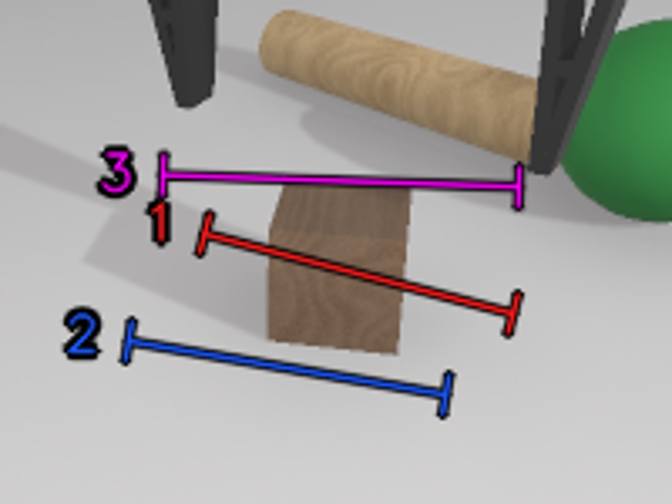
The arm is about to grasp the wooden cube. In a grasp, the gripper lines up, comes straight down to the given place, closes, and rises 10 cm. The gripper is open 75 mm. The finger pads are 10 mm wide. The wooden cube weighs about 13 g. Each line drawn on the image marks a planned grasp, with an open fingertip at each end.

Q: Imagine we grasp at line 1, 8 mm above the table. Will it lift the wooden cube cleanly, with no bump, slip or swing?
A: Yes.
